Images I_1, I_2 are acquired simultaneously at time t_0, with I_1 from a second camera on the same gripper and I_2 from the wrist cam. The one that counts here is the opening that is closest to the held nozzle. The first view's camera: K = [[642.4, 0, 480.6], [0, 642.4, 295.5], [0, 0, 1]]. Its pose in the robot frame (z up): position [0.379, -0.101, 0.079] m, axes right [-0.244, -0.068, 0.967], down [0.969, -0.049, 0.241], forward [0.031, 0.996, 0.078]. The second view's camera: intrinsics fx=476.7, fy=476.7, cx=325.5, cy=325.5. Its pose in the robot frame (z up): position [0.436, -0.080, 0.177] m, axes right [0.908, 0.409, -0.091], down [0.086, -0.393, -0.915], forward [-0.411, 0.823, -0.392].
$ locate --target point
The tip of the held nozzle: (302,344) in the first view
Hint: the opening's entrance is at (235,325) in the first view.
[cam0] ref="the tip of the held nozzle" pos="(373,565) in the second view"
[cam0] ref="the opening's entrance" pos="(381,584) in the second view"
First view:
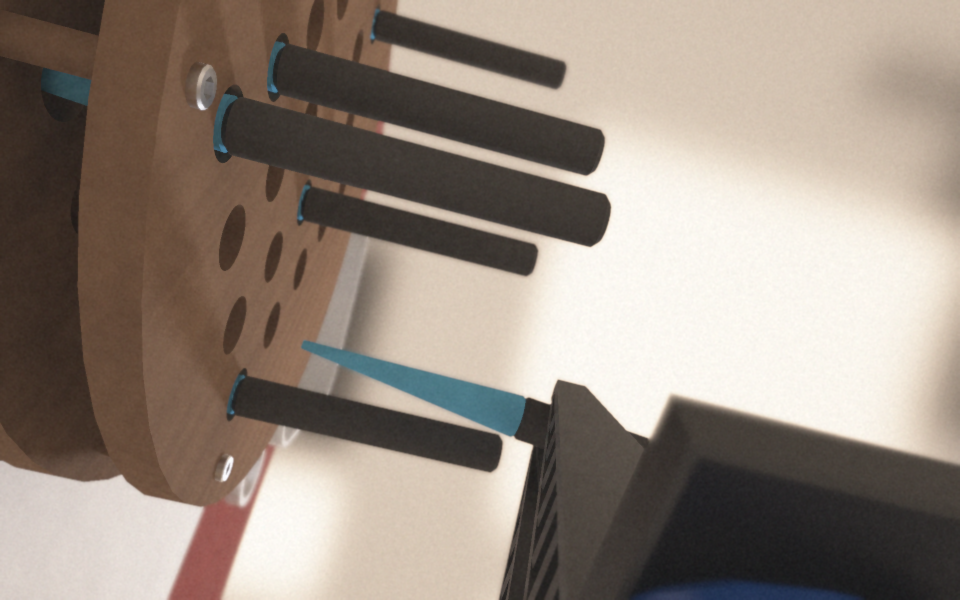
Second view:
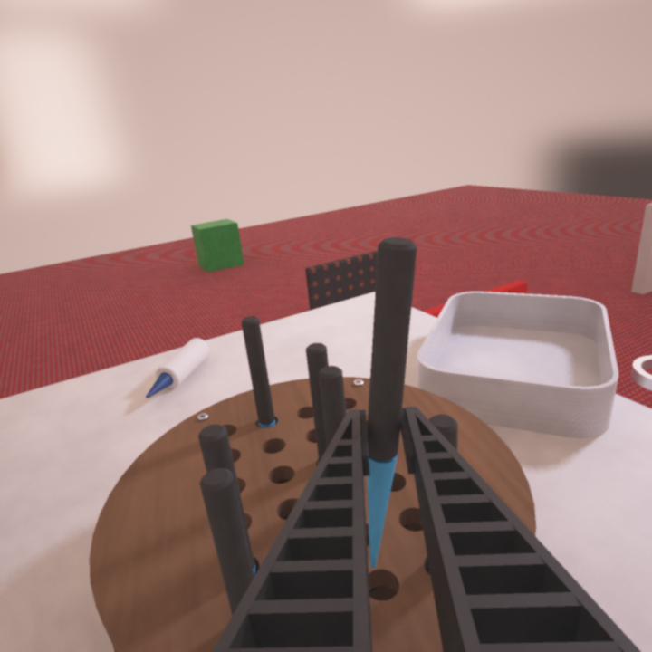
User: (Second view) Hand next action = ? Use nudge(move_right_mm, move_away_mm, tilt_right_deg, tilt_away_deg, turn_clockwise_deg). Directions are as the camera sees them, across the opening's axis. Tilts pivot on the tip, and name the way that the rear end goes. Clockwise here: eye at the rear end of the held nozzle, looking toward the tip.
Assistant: nudge(2.0, 4.3, -6, 0, 0)
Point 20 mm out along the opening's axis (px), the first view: (345,351)
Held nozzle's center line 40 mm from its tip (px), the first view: (518,416)
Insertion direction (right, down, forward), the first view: [-0.97, -0.24, -0.08]
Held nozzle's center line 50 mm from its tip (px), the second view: (384,418)
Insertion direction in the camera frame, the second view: [0.09, 0.92, 0.39]
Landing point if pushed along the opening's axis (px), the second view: (375,597)
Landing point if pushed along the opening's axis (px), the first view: (227,326)
